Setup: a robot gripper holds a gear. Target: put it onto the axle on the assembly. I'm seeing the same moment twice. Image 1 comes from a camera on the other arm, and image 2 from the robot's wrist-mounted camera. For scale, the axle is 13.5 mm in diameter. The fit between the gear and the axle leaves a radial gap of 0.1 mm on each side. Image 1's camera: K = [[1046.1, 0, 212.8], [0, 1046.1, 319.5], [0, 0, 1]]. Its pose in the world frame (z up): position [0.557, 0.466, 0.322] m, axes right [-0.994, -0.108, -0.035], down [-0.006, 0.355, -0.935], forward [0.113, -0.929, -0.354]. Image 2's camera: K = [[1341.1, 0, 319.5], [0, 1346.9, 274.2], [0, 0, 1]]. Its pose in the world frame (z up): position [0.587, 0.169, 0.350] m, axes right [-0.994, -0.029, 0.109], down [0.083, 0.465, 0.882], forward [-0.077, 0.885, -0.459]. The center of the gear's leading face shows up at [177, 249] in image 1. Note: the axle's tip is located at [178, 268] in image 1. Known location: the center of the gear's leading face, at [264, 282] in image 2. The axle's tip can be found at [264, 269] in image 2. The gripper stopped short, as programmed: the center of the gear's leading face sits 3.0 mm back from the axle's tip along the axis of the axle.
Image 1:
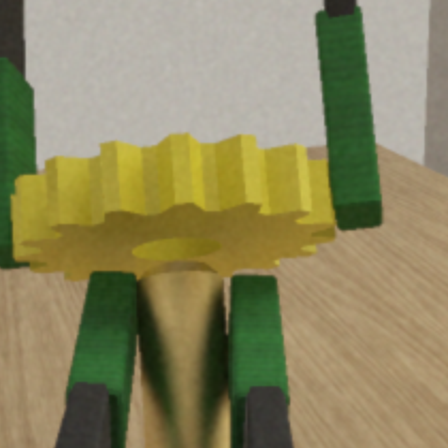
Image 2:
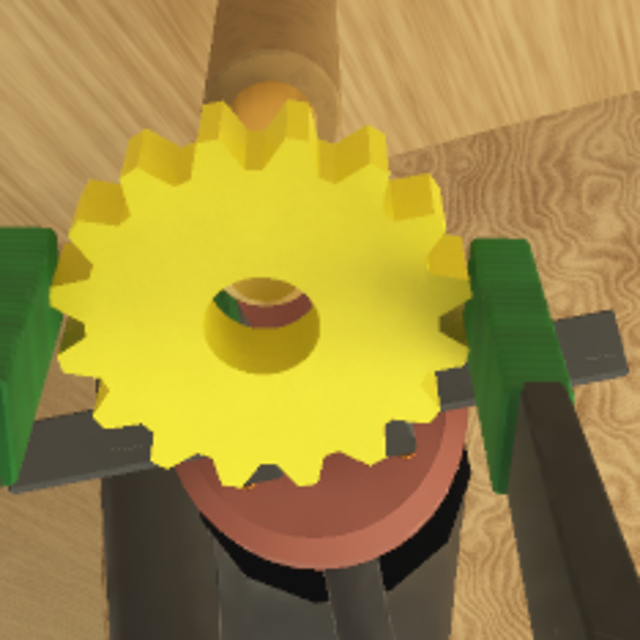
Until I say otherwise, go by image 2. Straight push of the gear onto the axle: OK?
Yes. It's lined up and straight, so slide it straight on.
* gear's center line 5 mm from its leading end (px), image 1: [174, 217]
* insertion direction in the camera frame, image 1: [0.07, 0.98, -0.17]
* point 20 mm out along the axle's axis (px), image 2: [260, 365]
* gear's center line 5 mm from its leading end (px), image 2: [263, 305]
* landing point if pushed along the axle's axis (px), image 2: [264, 269]
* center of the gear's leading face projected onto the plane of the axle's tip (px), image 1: [178, 268]
